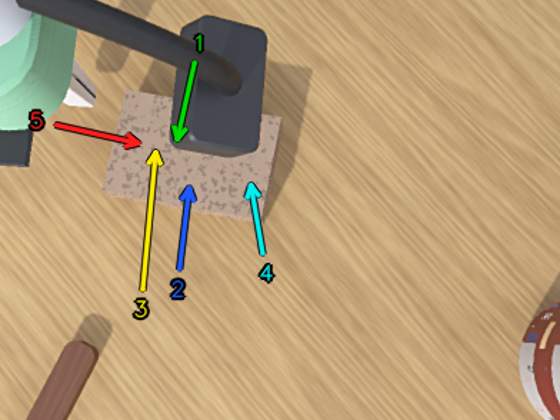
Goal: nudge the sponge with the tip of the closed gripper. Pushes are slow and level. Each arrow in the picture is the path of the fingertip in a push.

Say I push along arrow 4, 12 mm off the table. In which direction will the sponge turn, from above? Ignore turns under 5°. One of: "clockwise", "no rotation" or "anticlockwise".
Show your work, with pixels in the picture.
The push goes from (262, 253) to (251, 185).
In the picture, it goes mostly up.
The center of mass is at (195, 157).
The push's line passes right of the center of mass.
Pushing up, right of the center of mass, turns it counterclockwise.
Answer: anticlockwise
